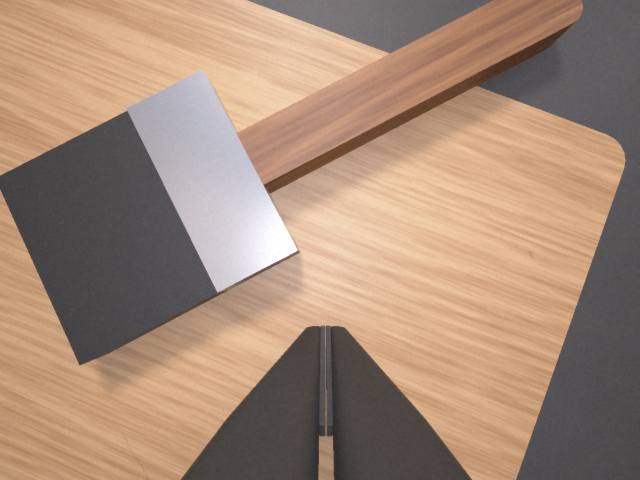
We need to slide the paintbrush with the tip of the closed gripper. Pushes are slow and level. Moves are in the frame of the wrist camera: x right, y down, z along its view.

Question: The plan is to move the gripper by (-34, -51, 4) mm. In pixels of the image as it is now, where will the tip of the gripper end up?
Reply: (219, 166)

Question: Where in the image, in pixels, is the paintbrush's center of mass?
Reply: (244, 169)

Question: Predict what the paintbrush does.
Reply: It slides, and turns clockwise by about 20° (seen from above).
